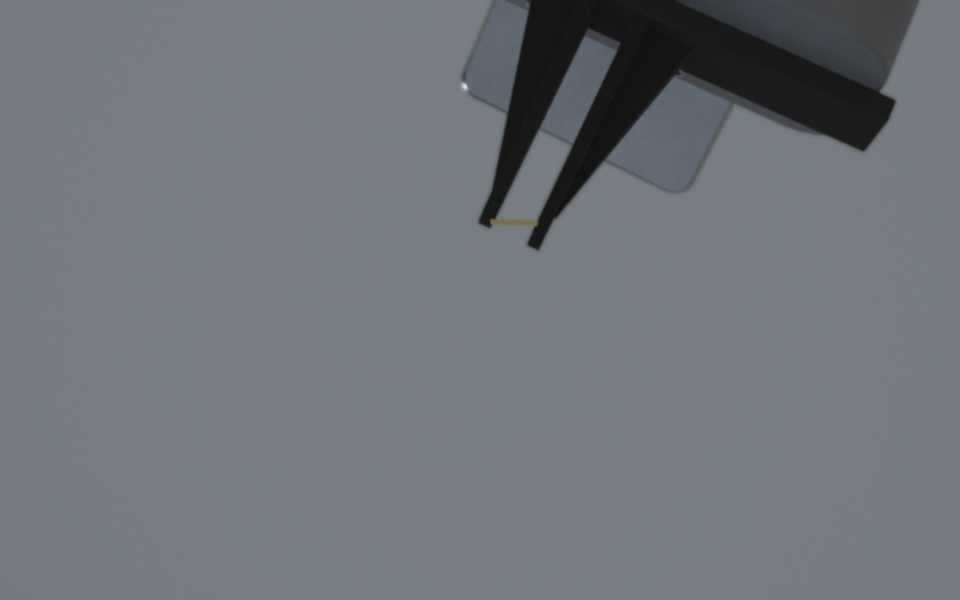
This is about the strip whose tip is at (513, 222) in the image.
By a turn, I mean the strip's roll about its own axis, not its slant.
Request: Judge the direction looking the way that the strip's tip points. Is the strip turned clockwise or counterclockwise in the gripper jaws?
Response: Clockwise

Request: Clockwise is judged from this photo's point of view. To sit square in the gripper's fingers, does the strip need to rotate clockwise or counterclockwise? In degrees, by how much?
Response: Clockwise, 22.4 degrees

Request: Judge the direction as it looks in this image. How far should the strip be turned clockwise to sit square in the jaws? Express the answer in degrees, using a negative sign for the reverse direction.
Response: 22.4
